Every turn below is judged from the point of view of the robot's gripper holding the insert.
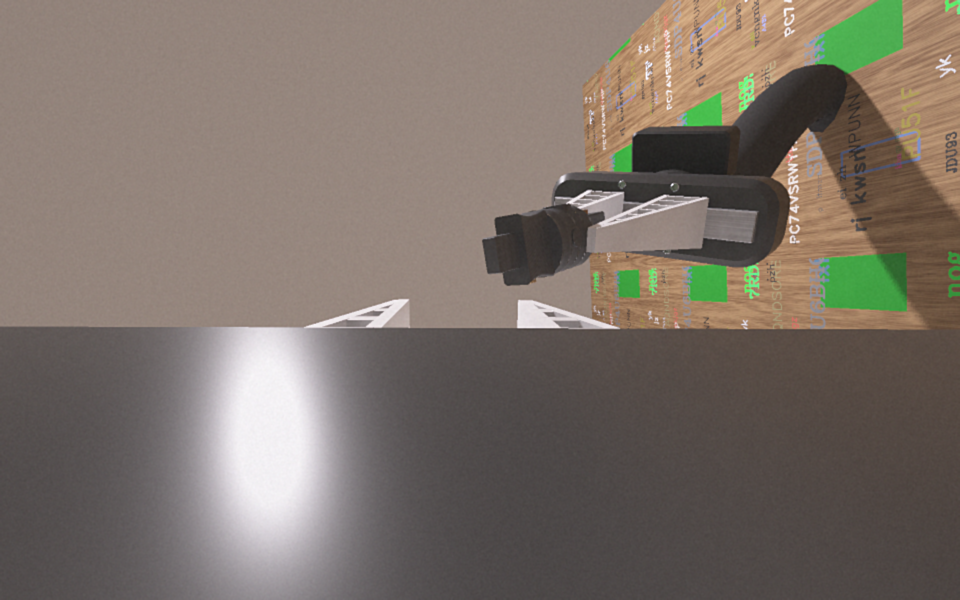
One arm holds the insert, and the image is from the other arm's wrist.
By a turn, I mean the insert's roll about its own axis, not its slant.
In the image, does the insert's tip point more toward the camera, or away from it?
toward

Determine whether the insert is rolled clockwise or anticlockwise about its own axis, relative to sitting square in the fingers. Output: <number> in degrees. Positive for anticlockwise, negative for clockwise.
-13
